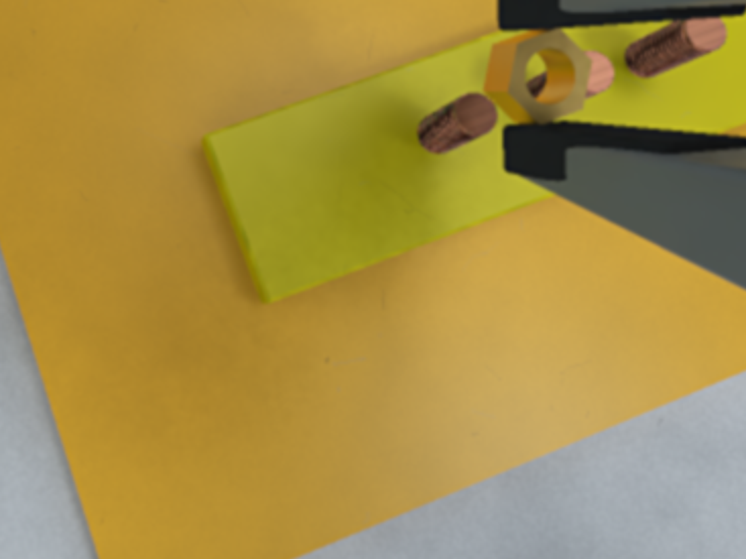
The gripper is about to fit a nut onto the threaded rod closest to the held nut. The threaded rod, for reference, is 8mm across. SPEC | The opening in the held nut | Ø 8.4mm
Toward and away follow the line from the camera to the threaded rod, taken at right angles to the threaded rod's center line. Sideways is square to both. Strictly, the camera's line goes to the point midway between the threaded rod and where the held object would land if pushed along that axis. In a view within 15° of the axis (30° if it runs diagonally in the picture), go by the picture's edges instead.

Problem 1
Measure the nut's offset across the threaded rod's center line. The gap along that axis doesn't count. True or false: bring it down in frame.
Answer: True
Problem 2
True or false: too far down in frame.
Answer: False
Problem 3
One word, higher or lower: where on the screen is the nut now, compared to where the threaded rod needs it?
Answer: higher
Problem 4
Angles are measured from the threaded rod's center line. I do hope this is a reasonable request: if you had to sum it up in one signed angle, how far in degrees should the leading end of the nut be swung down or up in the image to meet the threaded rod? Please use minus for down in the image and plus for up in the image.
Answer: -17°
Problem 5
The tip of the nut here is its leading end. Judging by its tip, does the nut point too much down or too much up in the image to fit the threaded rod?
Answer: up
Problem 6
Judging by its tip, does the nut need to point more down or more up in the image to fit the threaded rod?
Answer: down
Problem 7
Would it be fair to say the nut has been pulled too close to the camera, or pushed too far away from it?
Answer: pushed
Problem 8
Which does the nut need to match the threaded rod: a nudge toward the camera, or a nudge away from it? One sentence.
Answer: It needs a nudge toward the camera.
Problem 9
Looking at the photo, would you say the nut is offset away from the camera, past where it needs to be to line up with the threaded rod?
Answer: Yes
